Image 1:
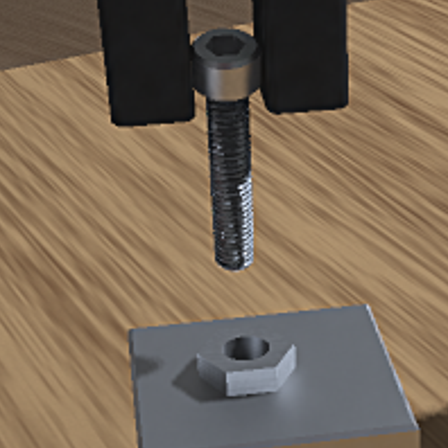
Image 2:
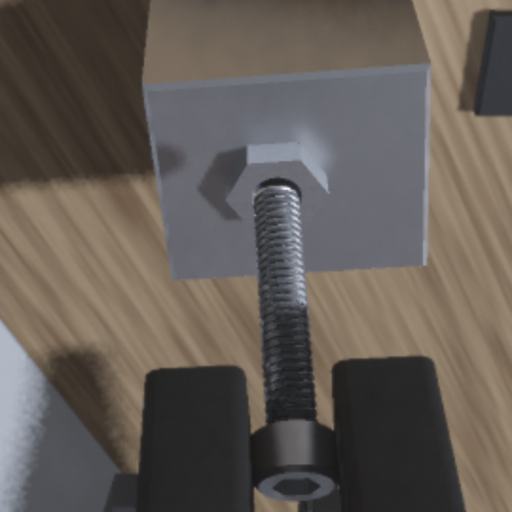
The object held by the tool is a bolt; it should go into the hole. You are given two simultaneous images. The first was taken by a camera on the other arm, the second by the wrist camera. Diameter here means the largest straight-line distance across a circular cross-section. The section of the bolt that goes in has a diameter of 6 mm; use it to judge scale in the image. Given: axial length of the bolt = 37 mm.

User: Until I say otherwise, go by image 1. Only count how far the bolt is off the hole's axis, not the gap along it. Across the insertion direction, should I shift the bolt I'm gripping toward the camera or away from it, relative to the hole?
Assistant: I should shift it toward the camera.
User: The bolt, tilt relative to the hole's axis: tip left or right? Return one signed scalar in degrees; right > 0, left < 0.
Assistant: -1
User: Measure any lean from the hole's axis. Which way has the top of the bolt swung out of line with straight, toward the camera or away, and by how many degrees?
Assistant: Toward the camera, 15°
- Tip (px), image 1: (234, 258)
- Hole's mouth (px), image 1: (246, 348)
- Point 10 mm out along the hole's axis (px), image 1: (241, 289)
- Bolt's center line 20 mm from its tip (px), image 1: (229, 151)
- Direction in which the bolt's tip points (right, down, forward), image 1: [-0.02, 0.68, 0.74]
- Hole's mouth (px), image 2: (276, 197)
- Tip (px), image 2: (275, 197)
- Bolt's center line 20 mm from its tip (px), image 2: (285, 339)
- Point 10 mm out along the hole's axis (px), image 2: (280, 245)
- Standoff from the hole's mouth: 10.5 mm
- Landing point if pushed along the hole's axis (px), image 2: (272, 147)
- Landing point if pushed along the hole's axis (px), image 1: (238, 319)
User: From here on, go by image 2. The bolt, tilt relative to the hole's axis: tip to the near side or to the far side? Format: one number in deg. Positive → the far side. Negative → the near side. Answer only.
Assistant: -15
